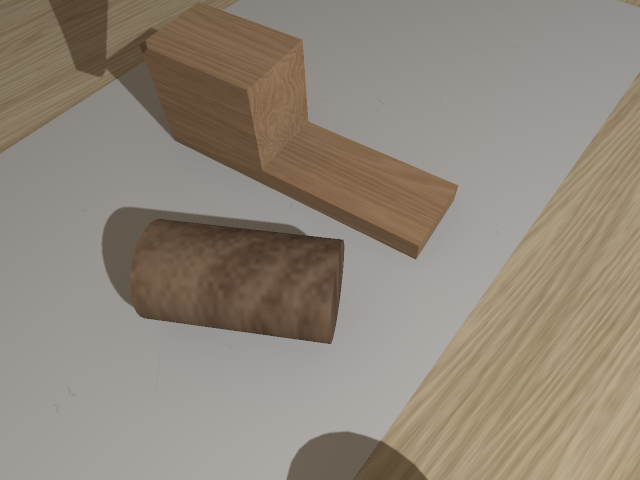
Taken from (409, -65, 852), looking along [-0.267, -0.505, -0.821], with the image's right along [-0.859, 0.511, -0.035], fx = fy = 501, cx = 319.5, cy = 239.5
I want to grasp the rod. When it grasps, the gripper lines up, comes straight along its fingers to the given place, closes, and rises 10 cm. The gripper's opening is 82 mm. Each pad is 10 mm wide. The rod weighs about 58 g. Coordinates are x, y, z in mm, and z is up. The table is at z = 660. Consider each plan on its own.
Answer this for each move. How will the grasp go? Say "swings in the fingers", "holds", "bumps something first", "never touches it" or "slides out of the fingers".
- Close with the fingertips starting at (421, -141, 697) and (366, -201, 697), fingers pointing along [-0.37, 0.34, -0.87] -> slides out of the fingers
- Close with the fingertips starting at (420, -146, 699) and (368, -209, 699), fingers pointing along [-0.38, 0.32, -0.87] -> slides out of the fingers
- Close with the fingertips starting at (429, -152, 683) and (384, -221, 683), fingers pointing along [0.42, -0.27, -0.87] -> holds
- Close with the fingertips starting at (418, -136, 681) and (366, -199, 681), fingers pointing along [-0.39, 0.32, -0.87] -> holds
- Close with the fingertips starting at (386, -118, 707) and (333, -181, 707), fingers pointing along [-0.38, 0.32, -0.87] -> never touches it
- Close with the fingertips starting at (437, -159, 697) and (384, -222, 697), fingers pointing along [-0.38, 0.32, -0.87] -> slides out of the fingers
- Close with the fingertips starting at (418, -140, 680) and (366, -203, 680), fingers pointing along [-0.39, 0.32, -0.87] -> holds
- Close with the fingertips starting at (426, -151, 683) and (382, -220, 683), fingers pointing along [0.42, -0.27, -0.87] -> holds
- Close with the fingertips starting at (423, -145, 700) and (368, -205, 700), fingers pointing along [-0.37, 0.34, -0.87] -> slides out of the fingers
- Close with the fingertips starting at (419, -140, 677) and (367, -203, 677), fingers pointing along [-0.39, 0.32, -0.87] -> holds
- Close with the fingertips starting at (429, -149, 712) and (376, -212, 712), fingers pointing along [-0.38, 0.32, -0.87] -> never touches it
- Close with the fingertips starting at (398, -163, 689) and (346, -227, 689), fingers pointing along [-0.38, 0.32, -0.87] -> bumps something first
